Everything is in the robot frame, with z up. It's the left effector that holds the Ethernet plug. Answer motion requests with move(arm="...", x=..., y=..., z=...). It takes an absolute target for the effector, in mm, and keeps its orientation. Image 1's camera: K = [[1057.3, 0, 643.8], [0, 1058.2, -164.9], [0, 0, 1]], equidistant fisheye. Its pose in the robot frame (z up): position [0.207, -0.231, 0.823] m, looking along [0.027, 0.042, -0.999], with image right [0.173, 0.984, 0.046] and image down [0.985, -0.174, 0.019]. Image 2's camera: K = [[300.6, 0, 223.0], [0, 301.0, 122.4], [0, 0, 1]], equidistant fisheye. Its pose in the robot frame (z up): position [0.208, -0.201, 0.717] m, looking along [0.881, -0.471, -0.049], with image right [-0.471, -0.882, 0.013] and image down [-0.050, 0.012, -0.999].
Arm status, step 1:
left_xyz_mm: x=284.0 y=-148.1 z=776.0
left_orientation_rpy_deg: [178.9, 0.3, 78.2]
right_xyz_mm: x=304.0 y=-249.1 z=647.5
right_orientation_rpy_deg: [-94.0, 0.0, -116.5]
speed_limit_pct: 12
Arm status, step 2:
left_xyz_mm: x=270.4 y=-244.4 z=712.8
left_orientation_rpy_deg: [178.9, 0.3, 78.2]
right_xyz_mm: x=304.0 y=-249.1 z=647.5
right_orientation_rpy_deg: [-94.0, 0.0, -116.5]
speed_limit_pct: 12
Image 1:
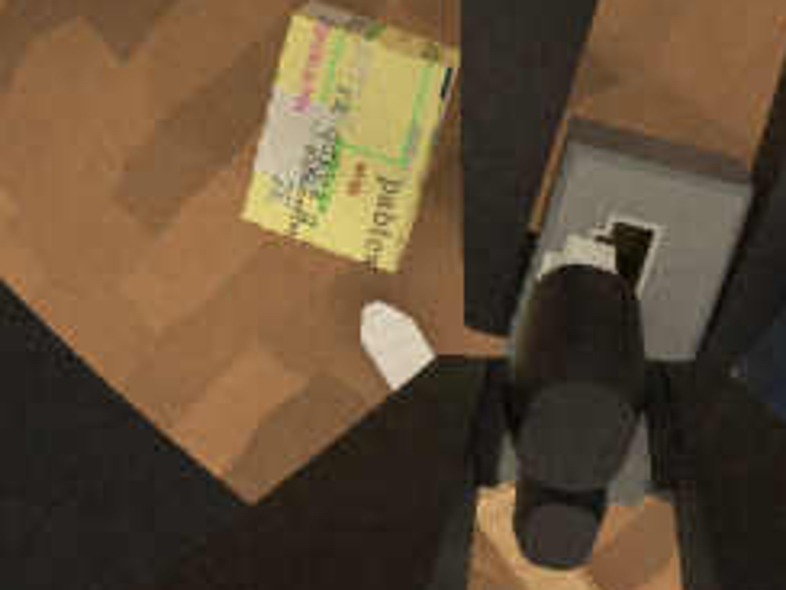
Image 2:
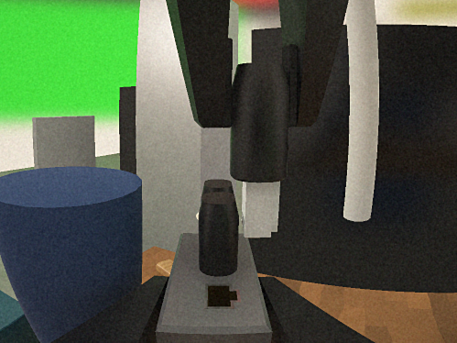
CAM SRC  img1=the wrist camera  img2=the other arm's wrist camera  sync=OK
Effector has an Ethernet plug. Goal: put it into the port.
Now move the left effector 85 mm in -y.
move(arm="left", x=270.4, y=-329.4, z=712.8)

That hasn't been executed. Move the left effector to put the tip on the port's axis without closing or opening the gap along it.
move(arm="left", x=280.3, y=-238.9, z=712.8)
